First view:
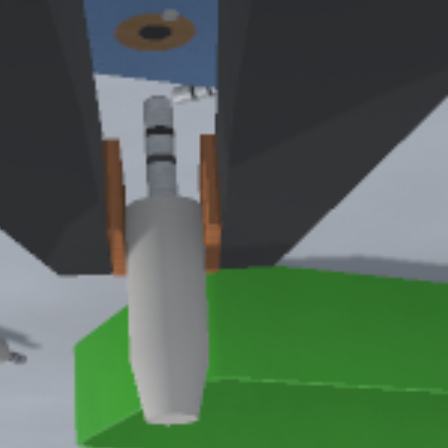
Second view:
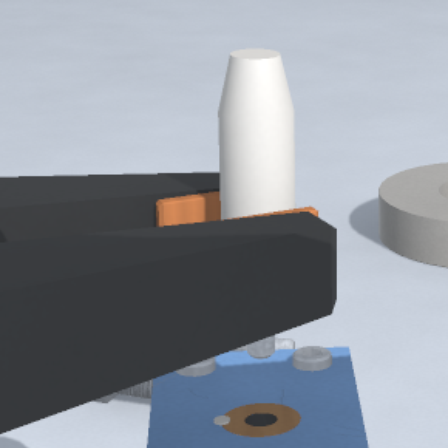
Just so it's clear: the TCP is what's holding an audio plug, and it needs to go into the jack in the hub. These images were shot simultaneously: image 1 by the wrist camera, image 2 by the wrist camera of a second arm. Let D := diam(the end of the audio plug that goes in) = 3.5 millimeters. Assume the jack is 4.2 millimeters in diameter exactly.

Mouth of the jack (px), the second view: (261,419)
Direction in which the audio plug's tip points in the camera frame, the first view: [0.01, -0.96, 0.27]
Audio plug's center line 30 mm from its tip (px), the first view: (169,342)
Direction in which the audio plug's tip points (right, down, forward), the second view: [-0.05, 0.95, 0.31]
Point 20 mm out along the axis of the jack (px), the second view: (257,273)
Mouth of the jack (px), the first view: (155,32)
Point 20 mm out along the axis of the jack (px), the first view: (164,184)
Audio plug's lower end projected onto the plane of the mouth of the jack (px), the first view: (153,32)
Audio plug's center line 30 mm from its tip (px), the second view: (256,125)

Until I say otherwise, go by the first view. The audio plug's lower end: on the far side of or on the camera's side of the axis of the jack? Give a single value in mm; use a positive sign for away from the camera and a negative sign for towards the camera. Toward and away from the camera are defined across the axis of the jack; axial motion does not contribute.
0.1
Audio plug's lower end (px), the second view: (261,355)
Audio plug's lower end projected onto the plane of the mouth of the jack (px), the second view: (262,420)
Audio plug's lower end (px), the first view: (157,99)
